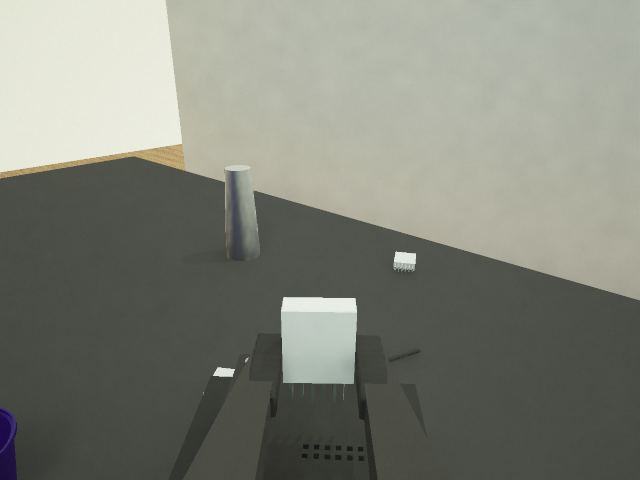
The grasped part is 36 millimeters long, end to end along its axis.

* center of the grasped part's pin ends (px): [318, 397]
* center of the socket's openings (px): [332, 452]
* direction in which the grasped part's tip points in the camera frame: [0.00, 0.92, 0.38]
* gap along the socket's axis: 11 mm
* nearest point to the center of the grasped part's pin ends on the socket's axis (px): [333, 425]
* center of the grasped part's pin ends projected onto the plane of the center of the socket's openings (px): [318, 423]
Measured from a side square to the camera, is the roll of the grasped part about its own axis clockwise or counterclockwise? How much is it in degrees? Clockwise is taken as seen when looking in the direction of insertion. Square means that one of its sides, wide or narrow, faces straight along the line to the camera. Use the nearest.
0°
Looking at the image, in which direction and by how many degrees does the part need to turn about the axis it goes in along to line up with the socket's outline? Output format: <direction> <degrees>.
clockwise 2
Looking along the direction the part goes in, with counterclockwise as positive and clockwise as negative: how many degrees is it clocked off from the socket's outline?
2°
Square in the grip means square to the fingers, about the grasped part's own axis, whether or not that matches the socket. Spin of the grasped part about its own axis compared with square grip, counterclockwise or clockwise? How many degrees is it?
0°
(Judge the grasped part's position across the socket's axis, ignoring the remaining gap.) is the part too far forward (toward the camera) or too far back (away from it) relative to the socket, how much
too far back, 11 mm
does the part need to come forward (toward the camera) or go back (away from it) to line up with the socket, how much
forward, 11 mm
